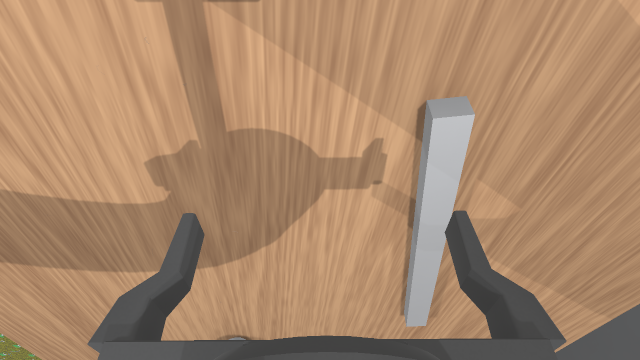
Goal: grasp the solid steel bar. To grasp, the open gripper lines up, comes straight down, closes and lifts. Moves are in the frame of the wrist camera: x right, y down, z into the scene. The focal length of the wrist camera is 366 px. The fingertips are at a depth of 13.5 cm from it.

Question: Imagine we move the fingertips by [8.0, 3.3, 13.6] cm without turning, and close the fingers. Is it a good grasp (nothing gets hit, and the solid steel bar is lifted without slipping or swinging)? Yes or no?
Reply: Yes
